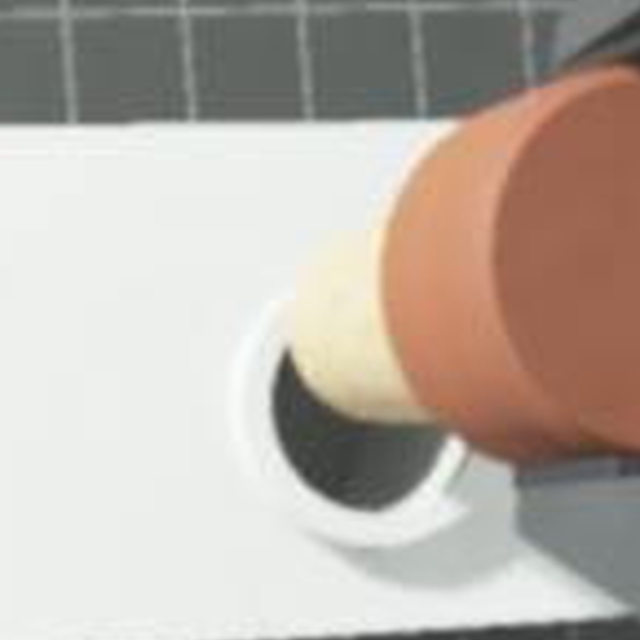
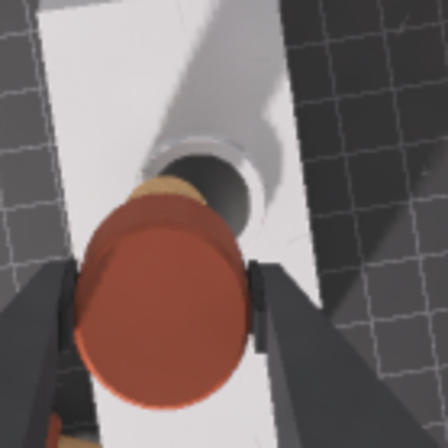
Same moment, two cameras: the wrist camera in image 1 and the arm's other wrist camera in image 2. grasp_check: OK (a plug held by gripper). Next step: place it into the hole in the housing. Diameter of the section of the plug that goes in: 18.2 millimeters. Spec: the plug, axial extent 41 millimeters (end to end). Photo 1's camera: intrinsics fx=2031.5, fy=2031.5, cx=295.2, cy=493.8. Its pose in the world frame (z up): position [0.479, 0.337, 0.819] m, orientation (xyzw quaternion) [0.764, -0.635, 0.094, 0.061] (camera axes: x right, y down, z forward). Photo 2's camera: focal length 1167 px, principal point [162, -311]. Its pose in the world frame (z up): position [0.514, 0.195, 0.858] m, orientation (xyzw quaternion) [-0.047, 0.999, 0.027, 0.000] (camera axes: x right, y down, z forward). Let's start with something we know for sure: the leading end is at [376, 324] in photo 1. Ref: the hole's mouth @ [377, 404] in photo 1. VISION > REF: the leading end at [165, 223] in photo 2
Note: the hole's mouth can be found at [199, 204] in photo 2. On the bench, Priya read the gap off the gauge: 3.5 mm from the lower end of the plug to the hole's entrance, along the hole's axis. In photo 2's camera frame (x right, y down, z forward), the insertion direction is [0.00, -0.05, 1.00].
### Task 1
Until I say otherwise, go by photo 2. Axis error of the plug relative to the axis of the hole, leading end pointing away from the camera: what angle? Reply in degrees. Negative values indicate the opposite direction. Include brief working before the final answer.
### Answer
If it were straight, the plug would be seen about 28° from end-on
It's seen about 17° from end-on
Its rear end leans 28 - 17 = 11° closer to the camera, so its leading end points farther from the camera
So: 11
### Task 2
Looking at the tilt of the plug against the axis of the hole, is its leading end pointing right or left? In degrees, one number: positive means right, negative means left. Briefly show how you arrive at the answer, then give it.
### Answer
Leading end at [165, 223]
30 mm back along its center line: [163, 288]
If it were straight, that would be at [164, 325]
The difference has a component of 0.8 px left
At about 6.68 px/mm, that's 0.8 / 6.68 = 0.1 mm
Its rear end leans asin(0.1 / 30) = 0° that way
So: 0
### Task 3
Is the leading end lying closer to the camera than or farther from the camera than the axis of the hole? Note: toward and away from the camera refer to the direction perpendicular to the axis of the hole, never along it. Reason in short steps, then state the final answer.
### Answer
Photo 2: leading end at [165, 223], hole at [199, 204]
Photo 1: leading end at [376, 324], hole at [377, 404]
Let g be the gap along the axis, d the offset away from photo 2's camera, and s the offset to the right in photo 2
s ≈ -6.2 mm
In photo 2 it looks 2.7 mm out along the axis: 0.45 g + 0.89 d + 0.03 s = 2.7
In photo 1 it looks 1.6 mm out along the axis: 0.27 g - 0.91 d - 0.31 s = 1.6
Solving: g = 3.6 mm, d = 1.4 mm
So: farther
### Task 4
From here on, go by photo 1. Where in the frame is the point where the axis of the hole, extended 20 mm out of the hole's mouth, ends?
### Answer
[447, 386]
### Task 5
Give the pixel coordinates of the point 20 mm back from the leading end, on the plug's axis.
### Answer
[495, 298]
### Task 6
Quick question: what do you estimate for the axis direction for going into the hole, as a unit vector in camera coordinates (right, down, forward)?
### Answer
[-0.22, 0.03, 0.97]
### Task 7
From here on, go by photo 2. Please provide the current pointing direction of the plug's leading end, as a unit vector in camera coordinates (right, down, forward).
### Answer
[0.01, 0.13, 0.99]
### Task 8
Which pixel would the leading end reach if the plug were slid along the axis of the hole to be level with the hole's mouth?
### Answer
[165, 213]
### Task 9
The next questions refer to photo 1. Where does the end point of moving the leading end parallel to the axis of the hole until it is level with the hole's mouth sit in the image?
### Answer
[365, 329]
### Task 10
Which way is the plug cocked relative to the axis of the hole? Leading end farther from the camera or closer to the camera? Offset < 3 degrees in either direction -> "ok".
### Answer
closer
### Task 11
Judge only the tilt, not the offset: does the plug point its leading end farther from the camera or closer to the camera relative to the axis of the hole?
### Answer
closer
